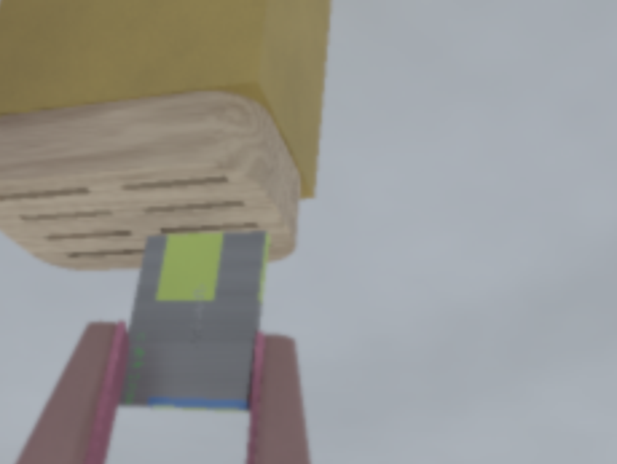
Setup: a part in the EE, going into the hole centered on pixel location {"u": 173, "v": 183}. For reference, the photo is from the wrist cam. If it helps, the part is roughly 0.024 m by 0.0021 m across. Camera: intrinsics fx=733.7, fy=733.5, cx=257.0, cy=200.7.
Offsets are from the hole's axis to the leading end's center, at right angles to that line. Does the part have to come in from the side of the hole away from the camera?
No
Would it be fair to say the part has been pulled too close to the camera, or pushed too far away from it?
pulled
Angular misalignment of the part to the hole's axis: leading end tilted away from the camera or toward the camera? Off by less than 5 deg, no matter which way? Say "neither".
neither
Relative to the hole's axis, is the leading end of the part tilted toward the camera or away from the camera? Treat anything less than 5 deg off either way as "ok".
ok
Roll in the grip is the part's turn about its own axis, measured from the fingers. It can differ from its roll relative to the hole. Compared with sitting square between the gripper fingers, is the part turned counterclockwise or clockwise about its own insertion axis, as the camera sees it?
Counterclockwise
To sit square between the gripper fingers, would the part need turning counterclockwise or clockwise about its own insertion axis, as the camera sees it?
Clockwise
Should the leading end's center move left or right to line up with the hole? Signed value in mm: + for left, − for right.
8.2
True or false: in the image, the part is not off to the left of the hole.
True
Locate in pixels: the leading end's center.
(207, 235)
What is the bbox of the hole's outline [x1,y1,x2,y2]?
[119, 176, 229, 190]
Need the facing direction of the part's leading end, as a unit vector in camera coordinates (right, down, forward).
[0.11, -0.88, 0.47]
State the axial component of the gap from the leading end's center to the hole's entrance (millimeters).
17.1 mm
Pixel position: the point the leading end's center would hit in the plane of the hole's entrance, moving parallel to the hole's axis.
(217, 157)
